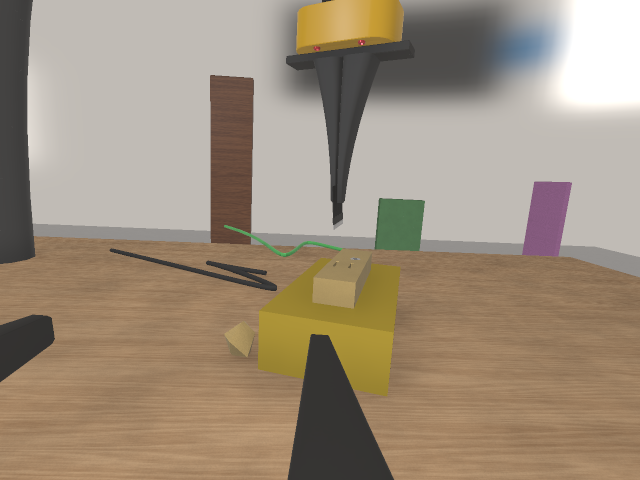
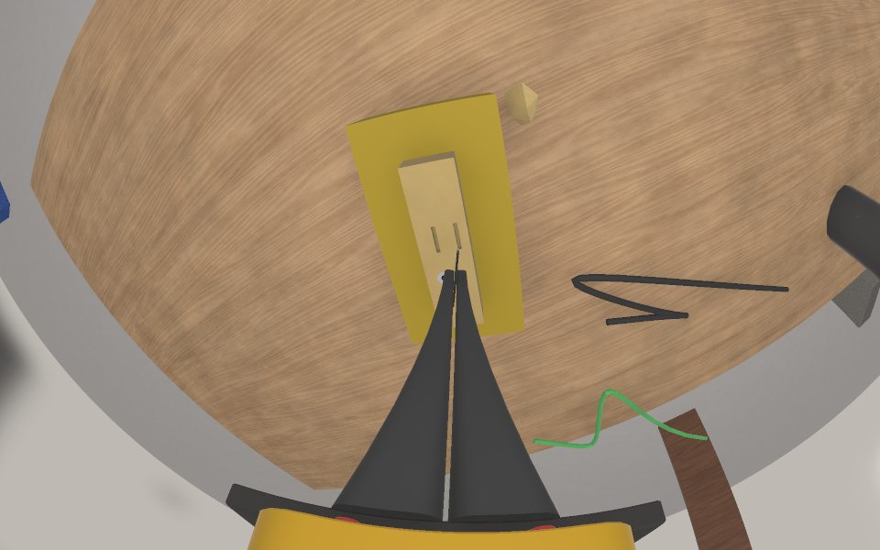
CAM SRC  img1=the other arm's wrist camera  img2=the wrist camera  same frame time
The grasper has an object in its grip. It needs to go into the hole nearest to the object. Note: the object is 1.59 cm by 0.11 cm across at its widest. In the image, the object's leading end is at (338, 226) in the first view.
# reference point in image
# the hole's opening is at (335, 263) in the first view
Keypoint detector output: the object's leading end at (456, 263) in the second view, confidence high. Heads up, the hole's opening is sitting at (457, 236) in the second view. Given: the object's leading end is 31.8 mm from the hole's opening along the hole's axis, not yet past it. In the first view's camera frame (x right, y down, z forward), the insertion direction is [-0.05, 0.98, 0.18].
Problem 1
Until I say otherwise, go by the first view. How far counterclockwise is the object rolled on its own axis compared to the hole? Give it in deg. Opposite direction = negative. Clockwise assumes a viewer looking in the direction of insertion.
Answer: -15

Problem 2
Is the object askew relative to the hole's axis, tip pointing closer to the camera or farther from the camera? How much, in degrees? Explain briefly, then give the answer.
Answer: If it were straight, the object would be seen about 82° from end-on
It's seen about 69° from end-on
Its back end leans 82 - 69 = 13° closer to the camera, so its tip points farther from the camera
Answer: farther, 13°

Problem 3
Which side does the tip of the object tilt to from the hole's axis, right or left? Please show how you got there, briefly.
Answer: Tip at (338, 226)
10 mm back along its center line: (337, 215)
If it were straight, that would be at (338, 214)
The difference has a component of 0.9 px left
At about 1.23 px/mm, that's 0.9 / 1.23 = 0.7 mm
Its back end leans asin(0.7 / 10) = 4° that way, so its tip points right
Answer: right

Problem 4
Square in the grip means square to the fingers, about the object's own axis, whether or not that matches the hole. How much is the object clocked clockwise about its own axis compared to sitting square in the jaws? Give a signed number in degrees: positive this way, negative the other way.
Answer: 4

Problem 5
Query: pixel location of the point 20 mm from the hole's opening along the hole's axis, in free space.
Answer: (337, 240)

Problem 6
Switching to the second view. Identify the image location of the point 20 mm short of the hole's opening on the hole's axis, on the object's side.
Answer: (457, 252)

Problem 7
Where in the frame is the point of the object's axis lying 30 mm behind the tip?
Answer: (455, 284)

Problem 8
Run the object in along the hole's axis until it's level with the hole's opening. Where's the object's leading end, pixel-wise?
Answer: (457, 236)

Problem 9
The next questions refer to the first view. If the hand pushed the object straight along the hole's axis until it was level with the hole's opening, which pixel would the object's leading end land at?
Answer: (335, 263)

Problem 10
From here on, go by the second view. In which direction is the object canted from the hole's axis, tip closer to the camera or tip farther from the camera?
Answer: farther

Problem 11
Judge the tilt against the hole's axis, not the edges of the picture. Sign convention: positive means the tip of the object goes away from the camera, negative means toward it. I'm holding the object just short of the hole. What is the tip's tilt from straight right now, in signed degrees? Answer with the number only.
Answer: 13
